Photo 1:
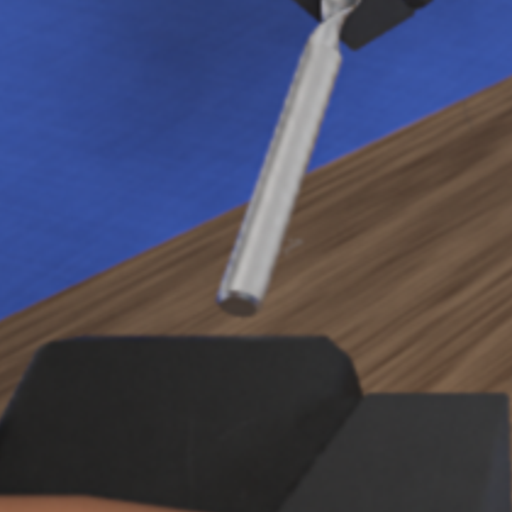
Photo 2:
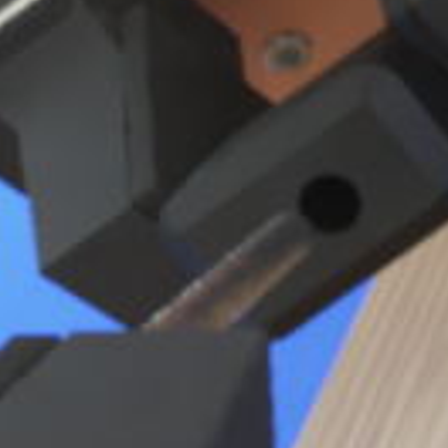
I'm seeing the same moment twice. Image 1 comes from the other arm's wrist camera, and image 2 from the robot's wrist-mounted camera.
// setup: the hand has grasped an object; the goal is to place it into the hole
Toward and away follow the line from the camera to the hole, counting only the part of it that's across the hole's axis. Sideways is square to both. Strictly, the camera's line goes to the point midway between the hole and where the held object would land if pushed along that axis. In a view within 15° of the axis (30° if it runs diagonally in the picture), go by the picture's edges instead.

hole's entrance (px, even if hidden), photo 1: [199, 377]
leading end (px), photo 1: [238, 307]
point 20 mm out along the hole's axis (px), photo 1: [283, 170]
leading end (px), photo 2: [292, 234]
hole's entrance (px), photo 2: [330, 204]
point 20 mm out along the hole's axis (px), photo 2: [251, 317]
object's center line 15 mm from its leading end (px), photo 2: [213, 304]
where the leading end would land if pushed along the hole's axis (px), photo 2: [312, 206]
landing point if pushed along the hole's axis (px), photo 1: [212, 371]
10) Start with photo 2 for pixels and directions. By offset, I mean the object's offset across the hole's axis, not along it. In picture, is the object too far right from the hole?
No
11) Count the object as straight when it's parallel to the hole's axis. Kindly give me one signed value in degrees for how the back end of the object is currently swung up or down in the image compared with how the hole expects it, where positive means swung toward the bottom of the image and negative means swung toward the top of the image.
-5°
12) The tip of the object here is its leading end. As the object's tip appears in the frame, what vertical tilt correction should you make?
Tip tilted up
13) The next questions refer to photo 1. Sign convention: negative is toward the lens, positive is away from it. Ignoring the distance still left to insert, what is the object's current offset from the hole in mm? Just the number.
-1
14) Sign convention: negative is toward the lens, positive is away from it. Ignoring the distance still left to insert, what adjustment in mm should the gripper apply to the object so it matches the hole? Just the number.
1
